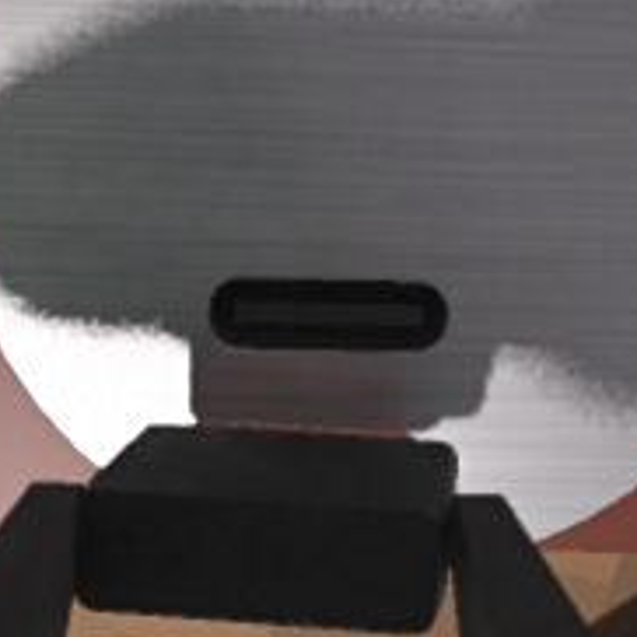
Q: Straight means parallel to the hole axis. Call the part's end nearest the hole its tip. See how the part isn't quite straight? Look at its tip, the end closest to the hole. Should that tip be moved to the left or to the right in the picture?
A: Left
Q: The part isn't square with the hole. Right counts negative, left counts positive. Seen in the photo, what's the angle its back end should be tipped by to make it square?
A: -9°
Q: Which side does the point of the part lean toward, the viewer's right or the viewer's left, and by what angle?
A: The viewer's right, 9°
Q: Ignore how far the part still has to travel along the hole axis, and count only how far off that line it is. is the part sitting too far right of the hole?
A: no
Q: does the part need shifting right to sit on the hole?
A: yes
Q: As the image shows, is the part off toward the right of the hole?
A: No
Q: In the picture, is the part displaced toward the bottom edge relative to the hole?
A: Yes
